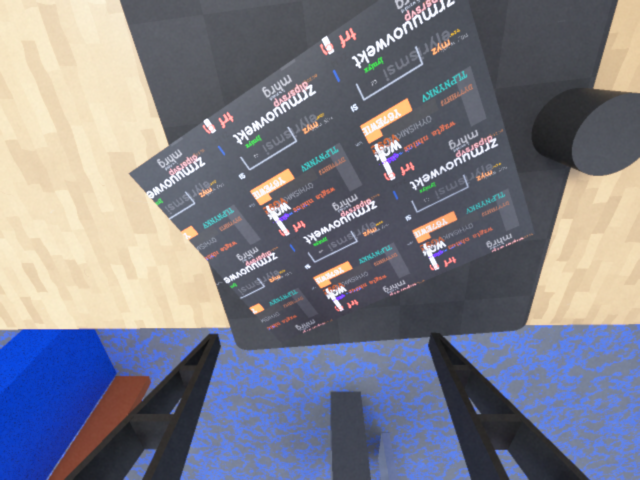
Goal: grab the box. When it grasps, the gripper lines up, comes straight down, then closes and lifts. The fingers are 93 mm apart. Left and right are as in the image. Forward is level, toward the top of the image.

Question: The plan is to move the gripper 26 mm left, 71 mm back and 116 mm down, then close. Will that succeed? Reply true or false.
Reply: false
